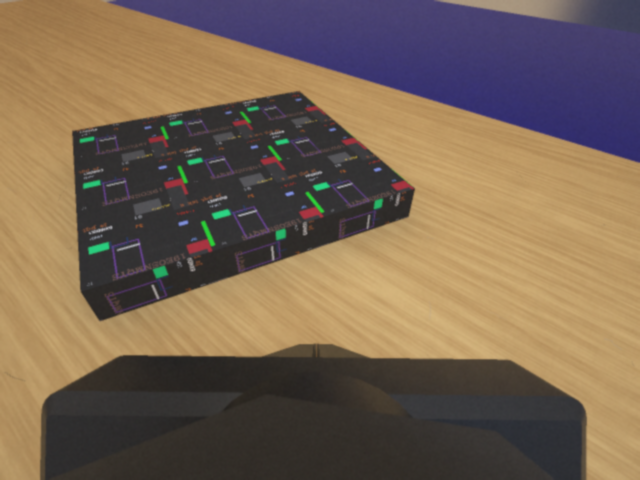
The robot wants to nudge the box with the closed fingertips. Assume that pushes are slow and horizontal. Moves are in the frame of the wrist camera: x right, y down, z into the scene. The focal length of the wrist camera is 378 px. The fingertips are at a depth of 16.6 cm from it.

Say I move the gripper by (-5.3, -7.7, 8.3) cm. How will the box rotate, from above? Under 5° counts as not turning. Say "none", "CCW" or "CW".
none
